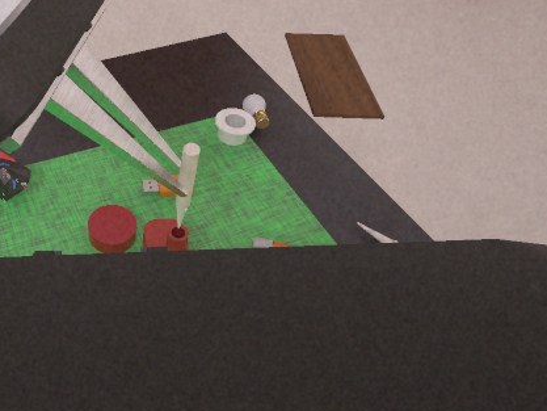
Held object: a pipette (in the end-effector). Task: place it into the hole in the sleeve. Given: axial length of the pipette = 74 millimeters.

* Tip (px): (178, 226)
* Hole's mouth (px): (178, 232)
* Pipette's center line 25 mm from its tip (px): (182, 203)
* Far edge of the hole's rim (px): (179, 226)
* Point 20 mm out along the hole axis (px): (181, 212)
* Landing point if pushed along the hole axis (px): (177, 233)
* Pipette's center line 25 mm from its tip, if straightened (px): (183, 200)

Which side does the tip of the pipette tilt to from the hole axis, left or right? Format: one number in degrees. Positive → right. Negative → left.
0

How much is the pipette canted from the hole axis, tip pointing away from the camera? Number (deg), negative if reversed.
+6

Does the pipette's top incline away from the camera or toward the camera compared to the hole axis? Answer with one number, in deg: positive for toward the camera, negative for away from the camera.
+6
